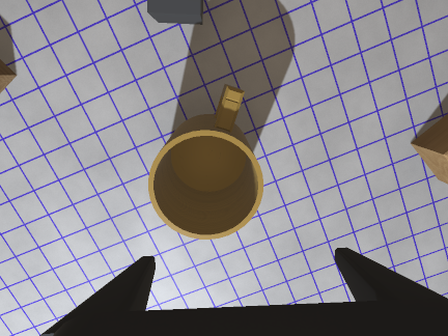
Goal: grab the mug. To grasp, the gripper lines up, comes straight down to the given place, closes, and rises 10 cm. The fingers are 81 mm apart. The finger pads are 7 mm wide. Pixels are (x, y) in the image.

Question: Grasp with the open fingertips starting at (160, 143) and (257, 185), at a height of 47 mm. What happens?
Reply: It's held firmly, and lifts cleanly.
